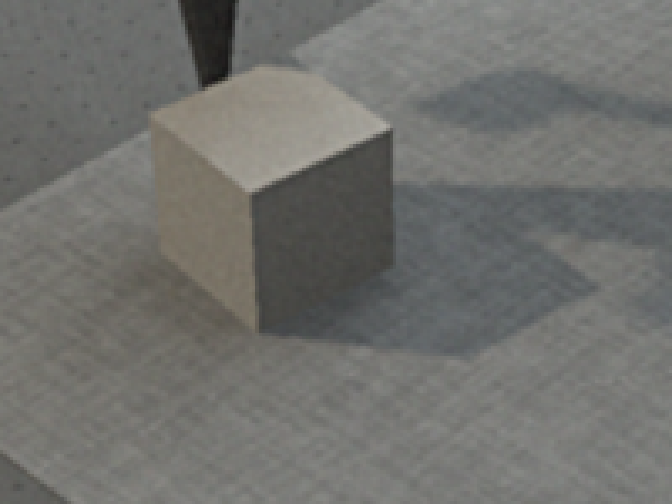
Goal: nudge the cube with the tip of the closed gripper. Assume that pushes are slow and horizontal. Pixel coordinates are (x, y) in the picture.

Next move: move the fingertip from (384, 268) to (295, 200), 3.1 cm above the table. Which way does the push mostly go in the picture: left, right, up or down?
left

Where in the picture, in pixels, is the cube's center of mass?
(273, 191)

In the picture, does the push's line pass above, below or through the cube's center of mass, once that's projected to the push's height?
Through it

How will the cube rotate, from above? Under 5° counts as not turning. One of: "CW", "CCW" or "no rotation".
no rotation
